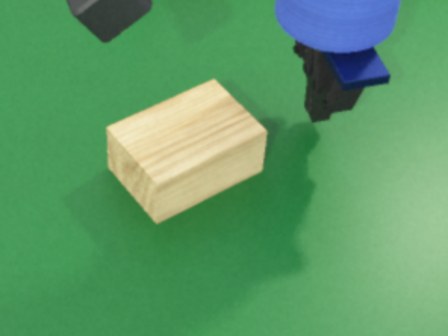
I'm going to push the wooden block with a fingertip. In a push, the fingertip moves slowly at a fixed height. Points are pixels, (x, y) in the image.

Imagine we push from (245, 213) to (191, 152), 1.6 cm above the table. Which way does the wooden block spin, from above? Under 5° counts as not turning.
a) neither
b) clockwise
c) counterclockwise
a
